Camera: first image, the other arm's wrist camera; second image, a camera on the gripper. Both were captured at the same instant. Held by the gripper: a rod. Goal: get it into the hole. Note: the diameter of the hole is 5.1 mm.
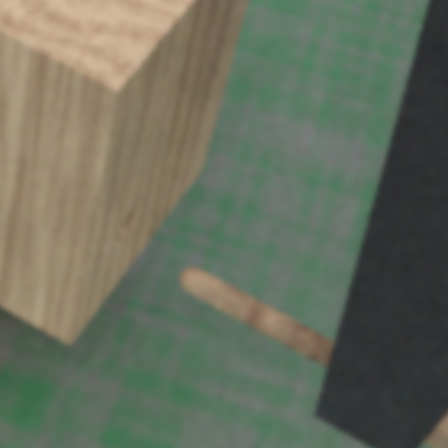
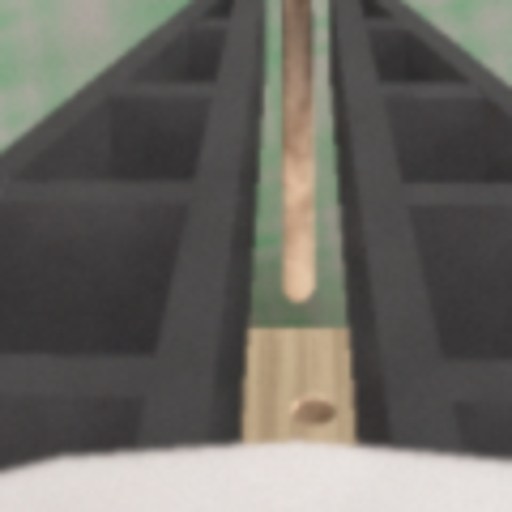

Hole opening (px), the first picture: (127, 224)
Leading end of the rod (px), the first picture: (181, 274)
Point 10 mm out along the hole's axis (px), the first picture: (182, 255)
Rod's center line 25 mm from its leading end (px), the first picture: (322, 350)
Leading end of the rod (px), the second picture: (298, 298)
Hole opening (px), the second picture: (314, 409)
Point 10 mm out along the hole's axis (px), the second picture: (314, 332)
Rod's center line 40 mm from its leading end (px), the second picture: (297, 4)
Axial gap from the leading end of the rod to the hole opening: 10.0 mm
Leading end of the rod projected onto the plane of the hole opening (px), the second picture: (298, 372)
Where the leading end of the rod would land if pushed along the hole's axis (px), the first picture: (127, 244)
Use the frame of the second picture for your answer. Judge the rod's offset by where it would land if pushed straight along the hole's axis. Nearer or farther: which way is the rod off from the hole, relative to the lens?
Farther
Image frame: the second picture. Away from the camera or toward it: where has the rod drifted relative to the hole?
Away from it
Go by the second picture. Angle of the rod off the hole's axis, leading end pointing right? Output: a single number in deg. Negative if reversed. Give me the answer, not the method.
0
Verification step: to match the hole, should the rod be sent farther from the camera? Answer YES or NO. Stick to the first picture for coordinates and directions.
NO
